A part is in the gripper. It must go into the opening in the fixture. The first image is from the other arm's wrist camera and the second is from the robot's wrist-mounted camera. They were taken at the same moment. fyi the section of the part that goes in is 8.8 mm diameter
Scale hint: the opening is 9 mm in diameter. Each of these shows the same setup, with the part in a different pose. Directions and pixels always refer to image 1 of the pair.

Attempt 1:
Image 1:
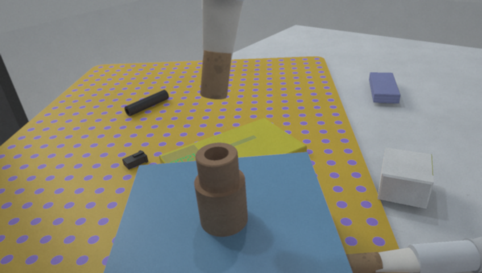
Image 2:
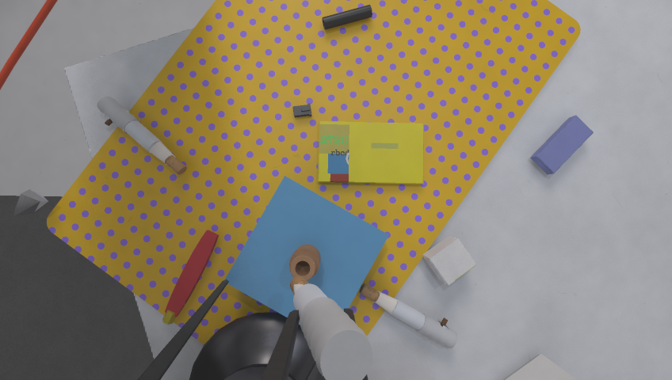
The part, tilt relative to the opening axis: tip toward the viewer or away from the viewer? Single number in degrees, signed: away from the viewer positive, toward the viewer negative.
-9.2
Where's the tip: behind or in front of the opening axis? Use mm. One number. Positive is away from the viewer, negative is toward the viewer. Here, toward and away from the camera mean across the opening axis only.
-2.4
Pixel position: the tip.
(213, 95)
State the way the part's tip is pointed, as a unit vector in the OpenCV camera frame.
[-0.12, 0.93, 0.35]

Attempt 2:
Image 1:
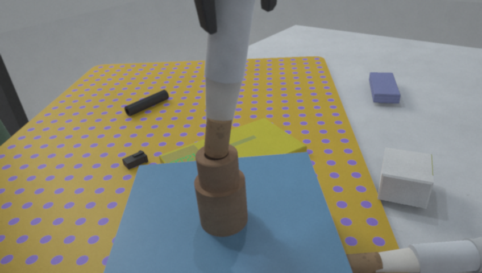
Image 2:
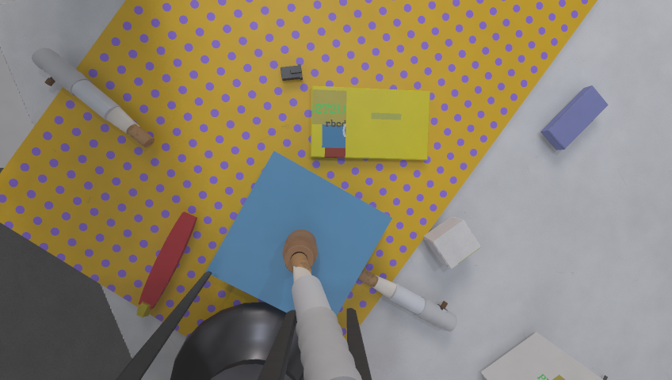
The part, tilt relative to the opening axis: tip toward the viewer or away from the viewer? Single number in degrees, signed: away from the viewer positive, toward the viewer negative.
2.2
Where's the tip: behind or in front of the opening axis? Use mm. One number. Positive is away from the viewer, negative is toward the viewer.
0.0
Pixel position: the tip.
(215, 151)
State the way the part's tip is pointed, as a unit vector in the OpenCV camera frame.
[-0.13, 0.84, 0.53]

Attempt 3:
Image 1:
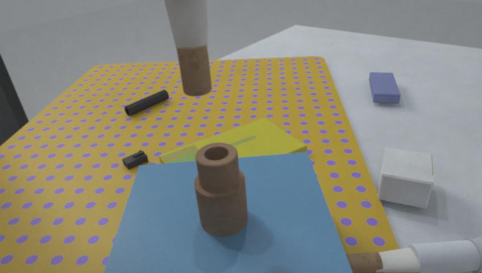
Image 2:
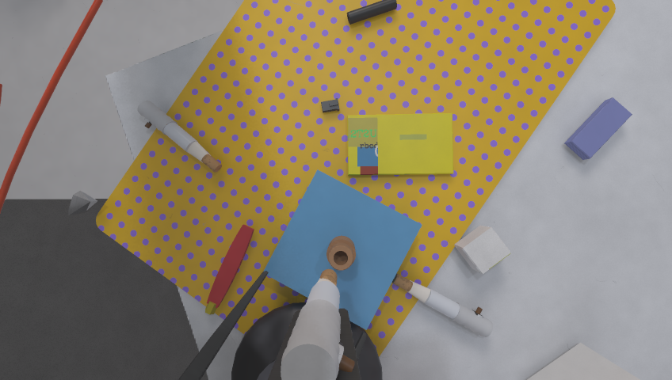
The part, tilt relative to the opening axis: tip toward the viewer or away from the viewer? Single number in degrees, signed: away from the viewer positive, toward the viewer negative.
-0.2
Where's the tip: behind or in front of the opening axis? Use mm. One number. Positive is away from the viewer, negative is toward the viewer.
-6.1
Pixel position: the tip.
(197, 90)
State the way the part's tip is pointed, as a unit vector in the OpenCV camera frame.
[0.06, 0.86, 0.52]

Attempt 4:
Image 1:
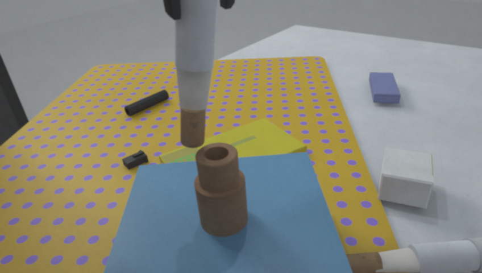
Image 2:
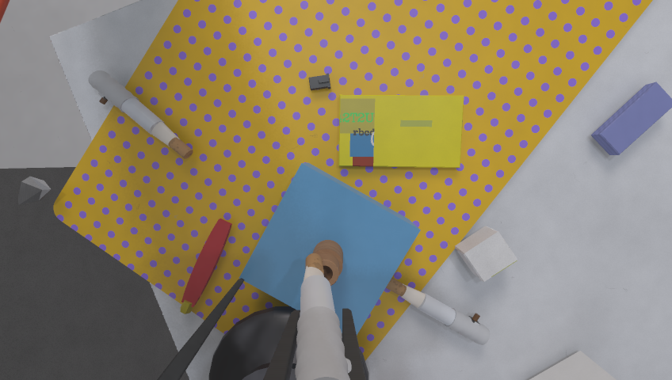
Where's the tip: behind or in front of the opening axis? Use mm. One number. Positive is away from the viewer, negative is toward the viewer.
5.3
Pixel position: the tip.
(192, 141)
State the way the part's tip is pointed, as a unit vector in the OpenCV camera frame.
[-0.09, 0.86, 0.50]
